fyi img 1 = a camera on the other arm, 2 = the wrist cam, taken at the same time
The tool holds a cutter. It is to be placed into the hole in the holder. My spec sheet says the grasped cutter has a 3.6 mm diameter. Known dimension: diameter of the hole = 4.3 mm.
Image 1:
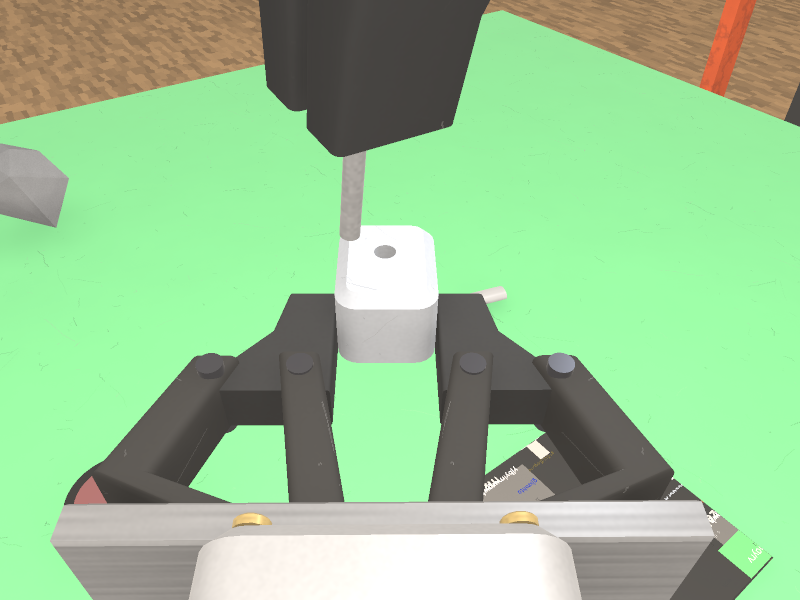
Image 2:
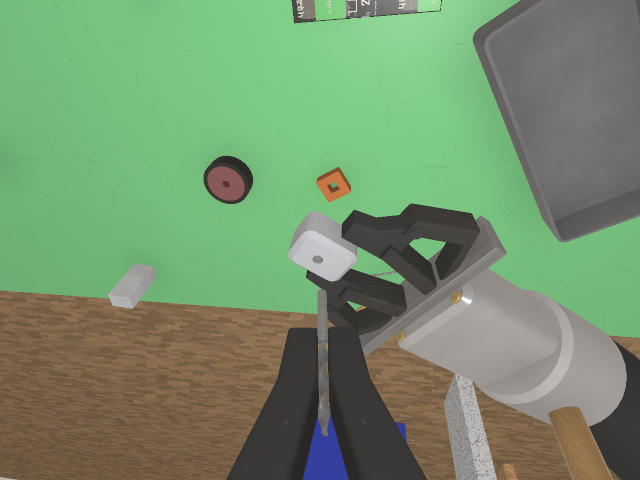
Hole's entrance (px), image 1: (385, 251)
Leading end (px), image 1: (349, 235)
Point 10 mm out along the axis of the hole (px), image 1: (385, 207)
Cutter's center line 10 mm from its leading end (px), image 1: (352, 189)
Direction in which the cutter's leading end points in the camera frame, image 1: [-0.10, 0.69, 0.71]
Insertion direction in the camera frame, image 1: [-0.02, 0.76, 0.66]
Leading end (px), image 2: (321, 291)
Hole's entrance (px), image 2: (317, 259)
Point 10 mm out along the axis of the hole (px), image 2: (314, 277)
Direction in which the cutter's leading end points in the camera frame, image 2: [-0.01, -0.59, 0.81]
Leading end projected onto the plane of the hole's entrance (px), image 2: (324, 276)
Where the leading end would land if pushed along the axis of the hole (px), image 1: (351, 274)
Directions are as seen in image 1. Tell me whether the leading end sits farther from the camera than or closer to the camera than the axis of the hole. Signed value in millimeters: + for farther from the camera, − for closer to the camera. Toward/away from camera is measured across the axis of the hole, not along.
-7
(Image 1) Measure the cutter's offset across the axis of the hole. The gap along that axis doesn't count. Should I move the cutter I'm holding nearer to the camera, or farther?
I should move it farther.
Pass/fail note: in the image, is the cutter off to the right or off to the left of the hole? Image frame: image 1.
Off to the left
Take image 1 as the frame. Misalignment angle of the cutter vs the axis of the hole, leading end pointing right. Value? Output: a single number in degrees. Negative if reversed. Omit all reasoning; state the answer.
-5
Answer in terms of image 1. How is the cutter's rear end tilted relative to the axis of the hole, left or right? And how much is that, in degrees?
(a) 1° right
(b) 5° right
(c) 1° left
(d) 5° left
b
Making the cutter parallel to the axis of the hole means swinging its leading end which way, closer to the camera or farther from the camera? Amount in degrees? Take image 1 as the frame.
5° closer
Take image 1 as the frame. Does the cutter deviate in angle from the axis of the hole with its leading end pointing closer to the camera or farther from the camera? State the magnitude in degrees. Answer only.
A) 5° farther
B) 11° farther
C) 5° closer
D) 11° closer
A
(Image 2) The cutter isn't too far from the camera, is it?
Yes, it is.
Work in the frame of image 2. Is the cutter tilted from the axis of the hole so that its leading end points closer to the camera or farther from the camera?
Farther
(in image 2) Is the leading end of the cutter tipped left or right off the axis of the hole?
Left
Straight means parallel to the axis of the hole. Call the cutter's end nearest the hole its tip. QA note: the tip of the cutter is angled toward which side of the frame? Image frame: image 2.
Left
